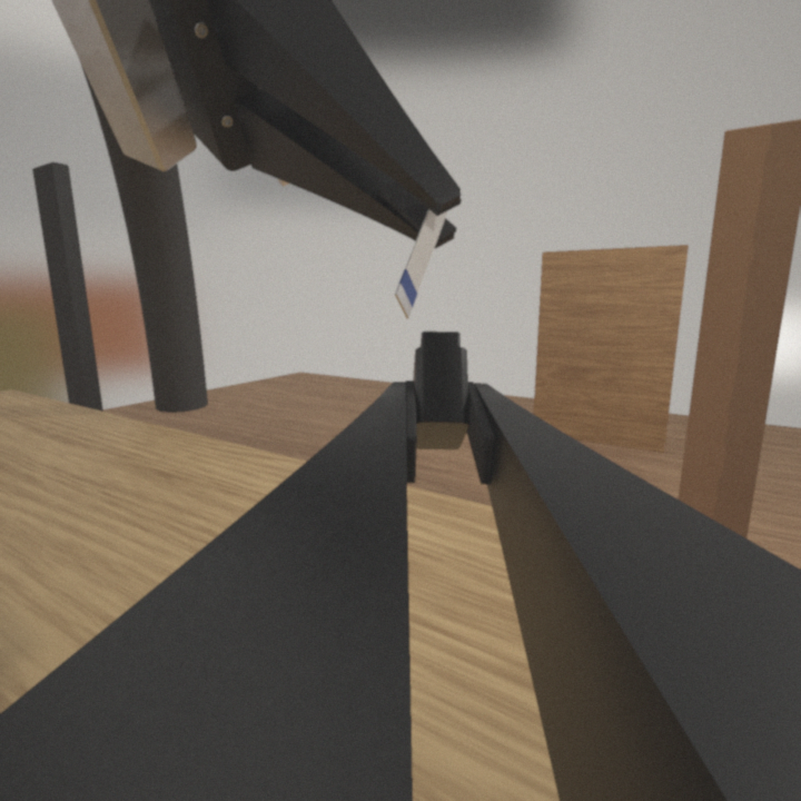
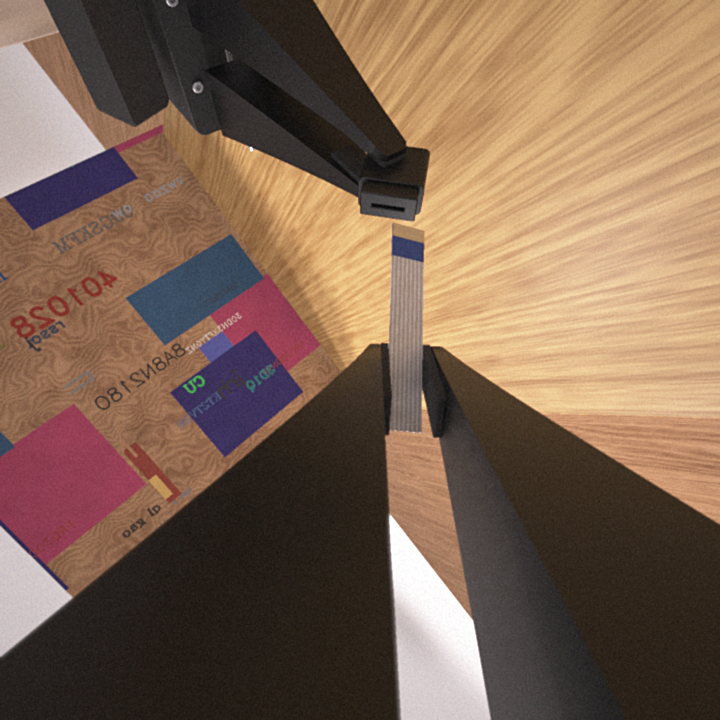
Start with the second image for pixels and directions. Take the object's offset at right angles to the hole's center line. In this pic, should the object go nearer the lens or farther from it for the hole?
Farther
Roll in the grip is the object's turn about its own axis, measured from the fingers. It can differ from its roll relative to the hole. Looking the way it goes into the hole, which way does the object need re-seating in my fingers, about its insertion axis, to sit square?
Counterclockwise
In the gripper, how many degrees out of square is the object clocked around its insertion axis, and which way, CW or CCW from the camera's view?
22.8° CW
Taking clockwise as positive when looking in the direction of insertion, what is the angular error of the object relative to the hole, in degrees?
22.8°
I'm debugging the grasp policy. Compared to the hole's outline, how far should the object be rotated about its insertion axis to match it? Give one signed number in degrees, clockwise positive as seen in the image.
-22.8°
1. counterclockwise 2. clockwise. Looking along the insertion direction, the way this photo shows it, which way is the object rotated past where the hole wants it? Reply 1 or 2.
2
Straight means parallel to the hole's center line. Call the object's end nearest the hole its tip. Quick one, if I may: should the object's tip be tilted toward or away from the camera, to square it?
Away
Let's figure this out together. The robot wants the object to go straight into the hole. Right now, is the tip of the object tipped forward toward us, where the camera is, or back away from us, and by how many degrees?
Forward toward us, 15.1 degrees.
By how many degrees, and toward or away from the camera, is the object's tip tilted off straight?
15.1 degrees, toward the camera.
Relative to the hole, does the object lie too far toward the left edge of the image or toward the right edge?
It lies too far toward the right edge.
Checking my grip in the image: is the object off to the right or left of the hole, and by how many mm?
Right, 7 mm
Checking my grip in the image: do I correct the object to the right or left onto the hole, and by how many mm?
Left, 7 mm
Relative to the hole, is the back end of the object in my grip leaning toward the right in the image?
Yes
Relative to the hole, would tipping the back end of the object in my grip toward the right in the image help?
No
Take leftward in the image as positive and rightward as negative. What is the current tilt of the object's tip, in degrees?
8.7°
